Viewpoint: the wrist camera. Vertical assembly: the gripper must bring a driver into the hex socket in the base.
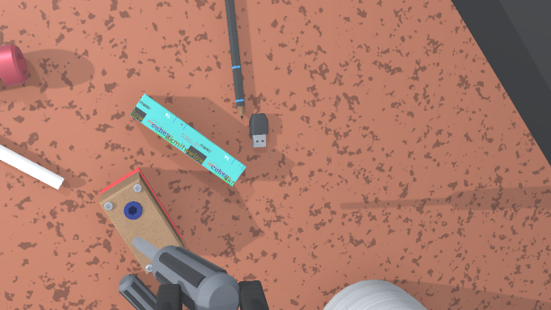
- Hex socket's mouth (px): x=133, y=210
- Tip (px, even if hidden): x=136, y=241
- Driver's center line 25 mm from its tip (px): x=150, y=250
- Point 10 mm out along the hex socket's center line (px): x=133, y=214
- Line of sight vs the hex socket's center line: 17°
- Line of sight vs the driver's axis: 21°
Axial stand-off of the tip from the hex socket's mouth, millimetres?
Hard to tell at this size: about 36 to 64 mm. A closer look would help.
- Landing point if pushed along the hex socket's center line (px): x=135, y=214
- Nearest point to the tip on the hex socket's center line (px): x=134, y=237
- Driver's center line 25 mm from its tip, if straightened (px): x=138, y=259
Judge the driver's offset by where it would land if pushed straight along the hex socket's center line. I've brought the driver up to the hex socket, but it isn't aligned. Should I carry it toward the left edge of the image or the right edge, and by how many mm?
The left edge, 1.5 mm
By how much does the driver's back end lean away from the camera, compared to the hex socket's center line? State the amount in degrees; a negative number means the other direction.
-8
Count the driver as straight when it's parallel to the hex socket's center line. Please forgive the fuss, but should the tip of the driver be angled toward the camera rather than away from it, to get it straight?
Yes
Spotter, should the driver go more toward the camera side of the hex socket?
Yes
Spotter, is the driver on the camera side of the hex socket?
No
